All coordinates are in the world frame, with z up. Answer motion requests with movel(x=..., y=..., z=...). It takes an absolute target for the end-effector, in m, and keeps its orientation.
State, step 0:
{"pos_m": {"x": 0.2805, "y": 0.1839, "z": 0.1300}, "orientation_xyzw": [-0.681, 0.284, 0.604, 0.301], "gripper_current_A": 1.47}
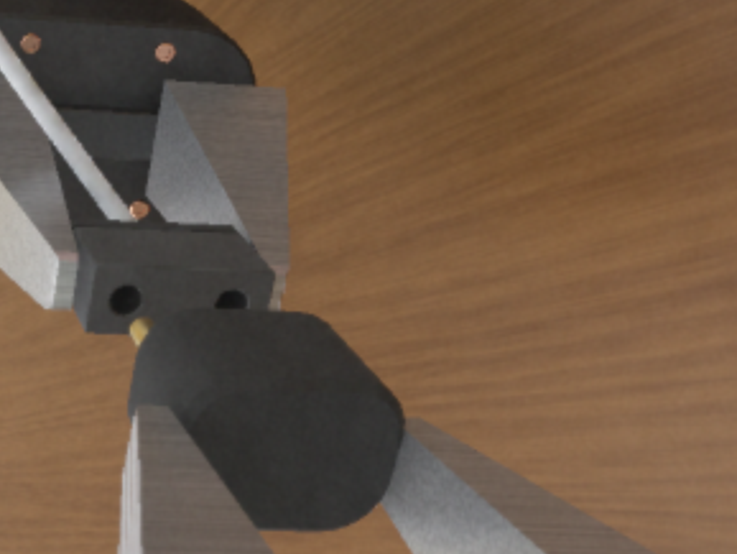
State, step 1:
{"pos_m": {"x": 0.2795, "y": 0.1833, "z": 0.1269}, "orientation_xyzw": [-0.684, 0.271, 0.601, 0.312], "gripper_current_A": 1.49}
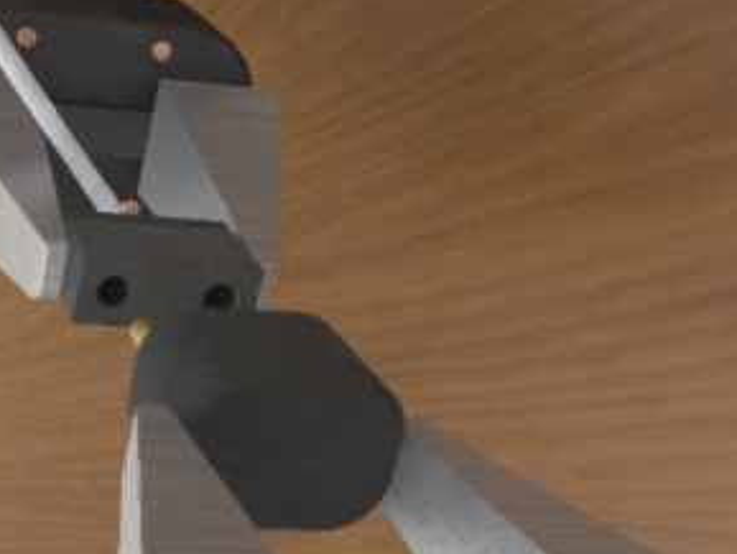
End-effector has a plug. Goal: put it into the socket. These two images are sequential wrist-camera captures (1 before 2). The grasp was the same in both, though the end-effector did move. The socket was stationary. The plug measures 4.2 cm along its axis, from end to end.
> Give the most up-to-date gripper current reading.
1.49 A

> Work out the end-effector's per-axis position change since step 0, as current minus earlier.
{"x": -0.0010, "y": -0.0006, "z": -0.0031}
